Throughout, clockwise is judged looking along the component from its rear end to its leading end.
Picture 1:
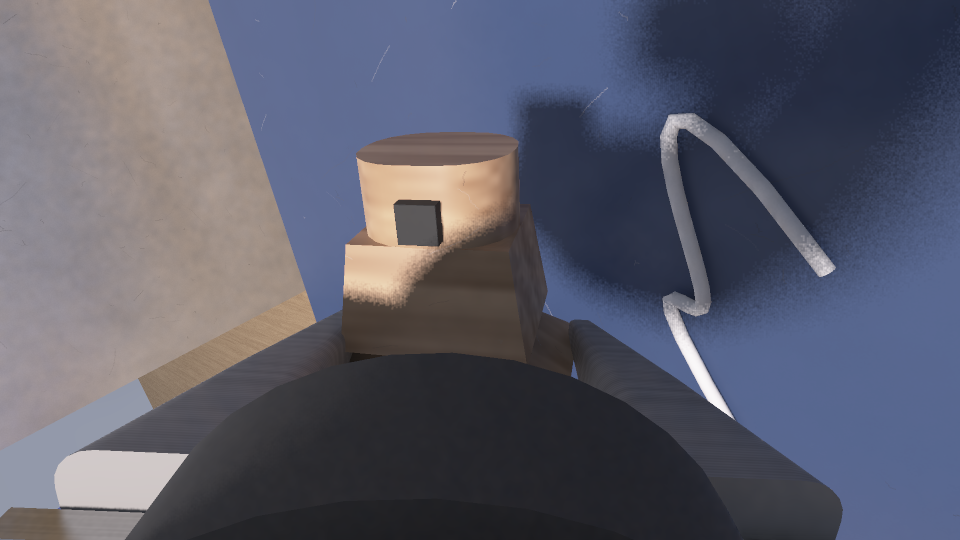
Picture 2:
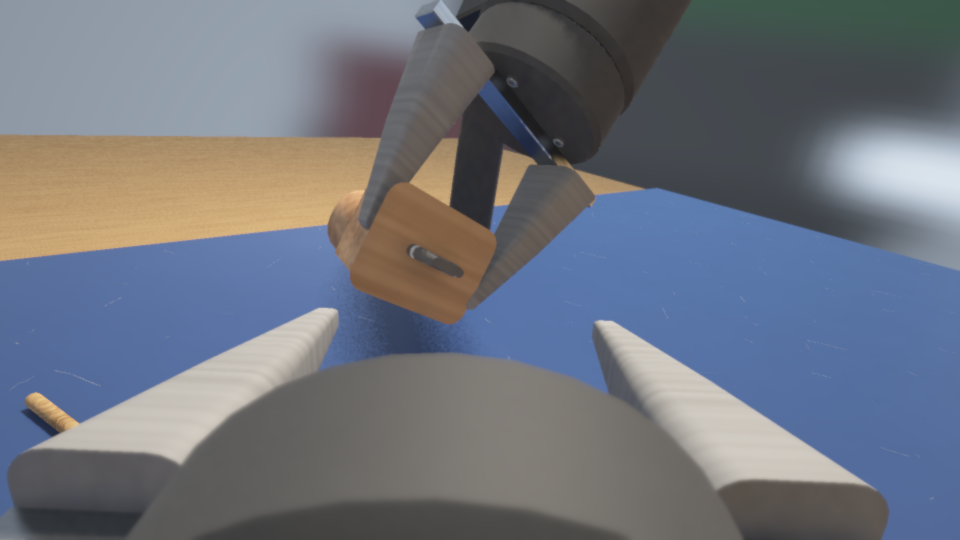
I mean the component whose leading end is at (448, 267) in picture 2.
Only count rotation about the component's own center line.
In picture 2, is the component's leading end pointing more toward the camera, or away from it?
Toward

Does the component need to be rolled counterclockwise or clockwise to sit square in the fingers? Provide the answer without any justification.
Counterclockwise
